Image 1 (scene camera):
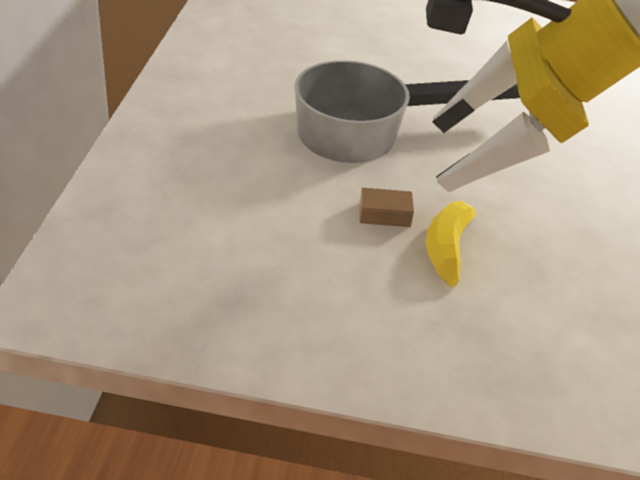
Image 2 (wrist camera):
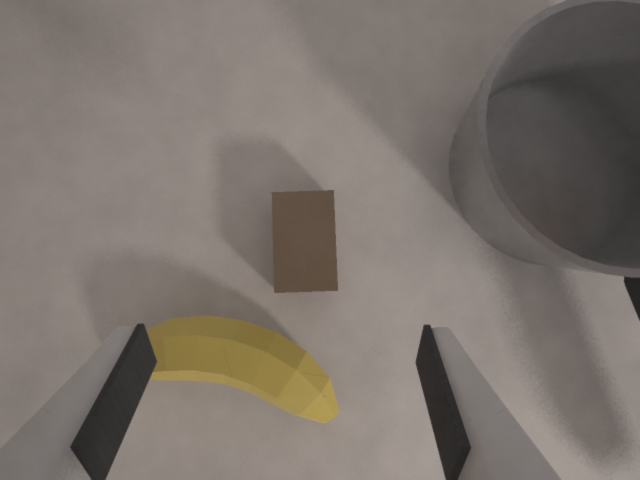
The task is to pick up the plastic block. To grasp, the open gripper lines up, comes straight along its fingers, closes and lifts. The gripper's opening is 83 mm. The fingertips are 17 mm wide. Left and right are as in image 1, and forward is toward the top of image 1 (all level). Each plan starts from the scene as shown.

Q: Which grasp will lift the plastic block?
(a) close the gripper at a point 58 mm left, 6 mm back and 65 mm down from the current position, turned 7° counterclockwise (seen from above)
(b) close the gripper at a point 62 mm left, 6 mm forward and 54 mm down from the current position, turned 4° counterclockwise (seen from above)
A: (a)

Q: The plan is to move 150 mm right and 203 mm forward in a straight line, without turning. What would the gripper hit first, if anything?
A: Nothing

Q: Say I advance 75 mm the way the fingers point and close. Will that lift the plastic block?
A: Yes

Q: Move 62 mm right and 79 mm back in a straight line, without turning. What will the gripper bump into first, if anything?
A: Nothing

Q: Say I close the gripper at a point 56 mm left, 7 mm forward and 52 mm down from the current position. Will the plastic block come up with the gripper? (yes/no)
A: no

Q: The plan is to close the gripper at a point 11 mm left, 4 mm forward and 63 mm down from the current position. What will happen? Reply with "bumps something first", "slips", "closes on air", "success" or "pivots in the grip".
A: bumps something first

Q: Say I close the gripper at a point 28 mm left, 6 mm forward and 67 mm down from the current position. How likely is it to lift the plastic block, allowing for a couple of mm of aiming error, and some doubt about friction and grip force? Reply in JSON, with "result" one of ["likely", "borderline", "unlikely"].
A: {"result": "likely"}
